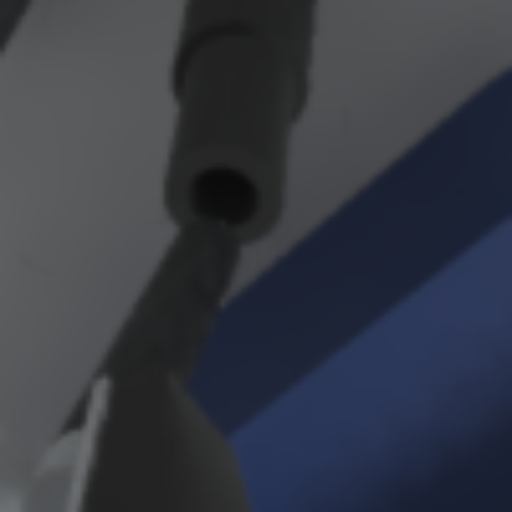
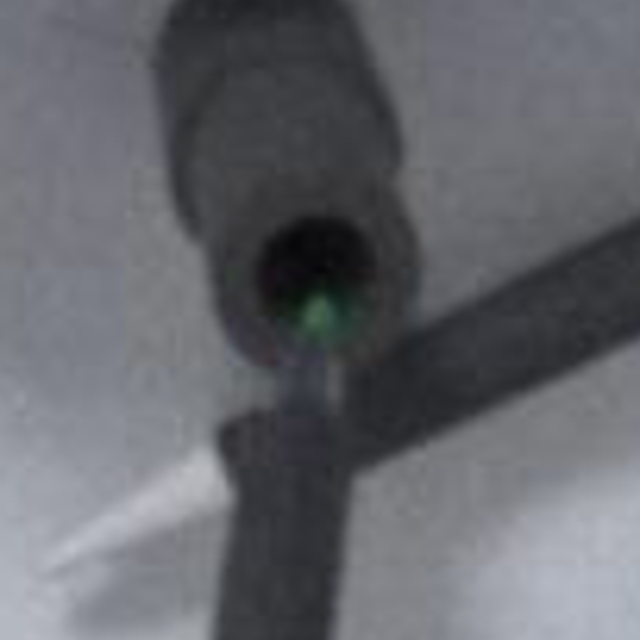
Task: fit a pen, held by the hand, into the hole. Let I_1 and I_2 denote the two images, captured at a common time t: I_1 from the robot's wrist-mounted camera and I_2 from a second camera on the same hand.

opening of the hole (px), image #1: (223, 197)
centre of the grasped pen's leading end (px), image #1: (221, 221)
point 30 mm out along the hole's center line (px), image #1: (202, 341)
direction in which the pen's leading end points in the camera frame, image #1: [0.00, -0.37, 0.93]
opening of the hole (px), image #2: (316, 278)
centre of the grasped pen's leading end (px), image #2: (321, 302)
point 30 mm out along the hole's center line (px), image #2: (358, 433)
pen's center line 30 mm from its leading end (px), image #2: (278, 595)
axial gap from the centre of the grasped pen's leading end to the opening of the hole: 5.6 mm
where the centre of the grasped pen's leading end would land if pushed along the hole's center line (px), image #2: (314, 277)
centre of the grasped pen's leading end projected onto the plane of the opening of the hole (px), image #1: (224, 197)
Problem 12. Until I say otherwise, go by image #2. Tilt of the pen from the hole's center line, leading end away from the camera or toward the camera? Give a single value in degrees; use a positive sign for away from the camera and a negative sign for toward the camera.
-15
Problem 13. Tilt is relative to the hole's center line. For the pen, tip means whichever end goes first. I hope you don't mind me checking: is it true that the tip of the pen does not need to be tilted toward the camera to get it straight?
Yes
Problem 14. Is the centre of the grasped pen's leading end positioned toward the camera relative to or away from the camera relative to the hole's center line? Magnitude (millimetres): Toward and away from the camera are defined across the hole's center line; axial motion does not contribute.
toward, 0.1 mm
